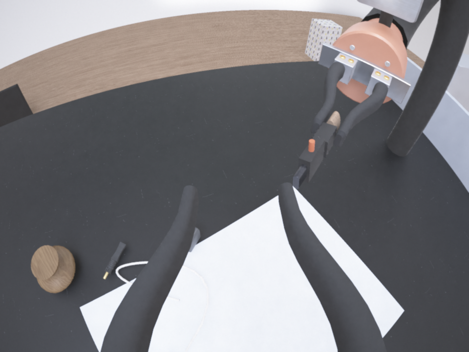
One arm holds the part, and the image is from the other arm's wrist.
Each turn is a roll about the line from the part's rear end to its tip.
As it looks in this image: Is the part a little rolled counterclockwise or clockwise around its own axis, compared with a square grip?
Counterclockwise
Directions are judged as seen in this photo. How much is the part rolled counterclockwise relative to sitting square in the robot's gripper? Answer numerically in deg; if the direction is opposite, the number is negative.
12
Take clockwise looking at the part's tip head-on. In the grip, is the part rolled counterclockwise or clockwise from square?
Counterclockwise
